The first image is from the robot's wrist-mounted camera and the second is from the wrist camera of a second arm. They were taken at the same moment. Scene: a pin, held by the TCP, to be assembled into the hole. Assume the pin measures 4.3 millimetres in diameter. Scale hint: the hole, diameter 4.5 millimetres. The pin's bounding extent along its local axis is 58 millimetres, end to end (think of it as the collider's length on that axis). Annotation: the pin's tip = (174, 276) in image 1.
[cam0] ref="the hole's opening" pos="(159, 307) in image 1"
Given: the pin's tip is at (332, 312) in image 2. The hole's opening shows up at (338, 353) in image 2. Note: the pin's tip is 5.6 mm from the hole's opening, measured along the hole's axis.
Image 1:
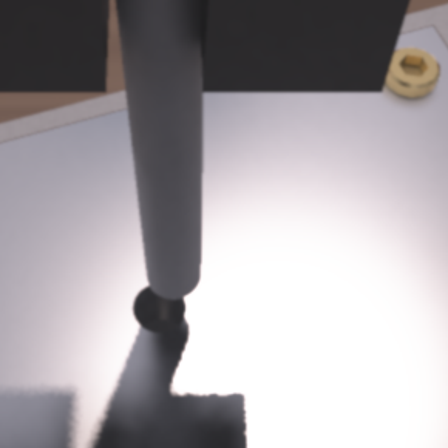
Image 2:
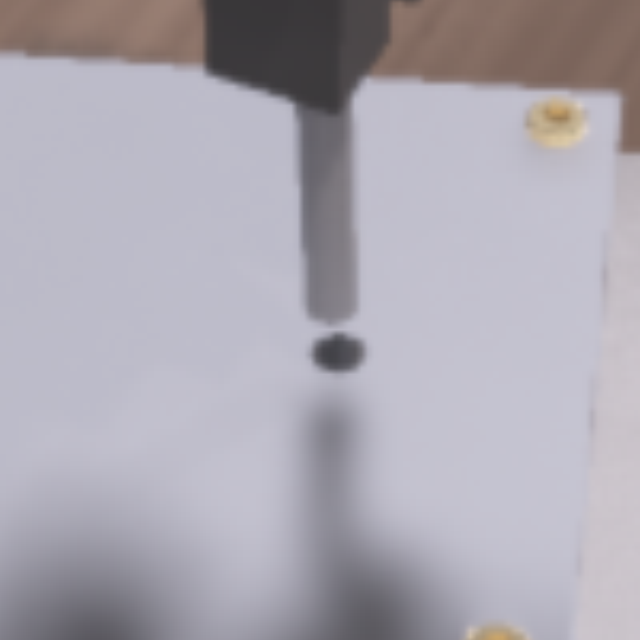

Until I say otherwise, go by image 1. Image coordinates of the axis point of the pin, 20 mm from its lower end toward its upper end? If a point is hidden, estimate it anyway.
(166, 135)
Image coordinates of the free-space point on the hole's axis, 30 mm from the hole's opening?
(152, 78)
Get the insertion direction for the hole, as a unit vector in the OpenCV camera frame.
[0.02, 0.56, 0.83]
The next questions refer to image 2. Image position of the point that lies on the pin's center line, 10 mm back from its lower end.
(328, 214)
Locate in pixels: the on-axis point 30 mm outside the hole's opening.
(339, 60)
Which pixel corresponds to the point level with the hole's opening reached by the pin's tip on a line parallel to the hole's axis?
(332, 362)
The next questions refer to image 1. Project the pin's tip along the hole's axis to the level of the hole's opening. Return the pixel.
(174, 307)
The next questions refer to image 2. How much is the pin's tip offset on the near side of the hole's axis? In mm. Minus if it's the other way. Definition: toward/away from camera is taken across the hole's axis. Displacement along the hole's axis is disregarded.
+1.1
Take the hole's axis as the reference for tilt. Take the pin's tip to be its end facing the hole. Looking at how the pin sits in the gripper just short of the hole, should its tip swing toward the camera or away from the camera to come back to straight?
Its tip should swing 2° away from the camera.
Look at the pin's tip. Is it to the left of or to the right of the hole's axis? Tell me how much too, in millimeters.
left, 0.5 mm
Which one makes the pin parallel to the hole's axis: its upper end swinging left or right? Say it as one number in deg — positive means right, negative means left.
+2
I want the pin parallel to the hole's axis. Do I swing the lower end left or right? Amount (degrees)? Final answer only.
left, 2°
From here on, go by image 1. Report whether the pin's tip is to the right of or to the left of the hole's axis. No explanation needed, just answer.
right
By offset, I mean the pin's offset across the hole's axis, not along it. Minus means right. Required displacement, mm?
1.2 mm
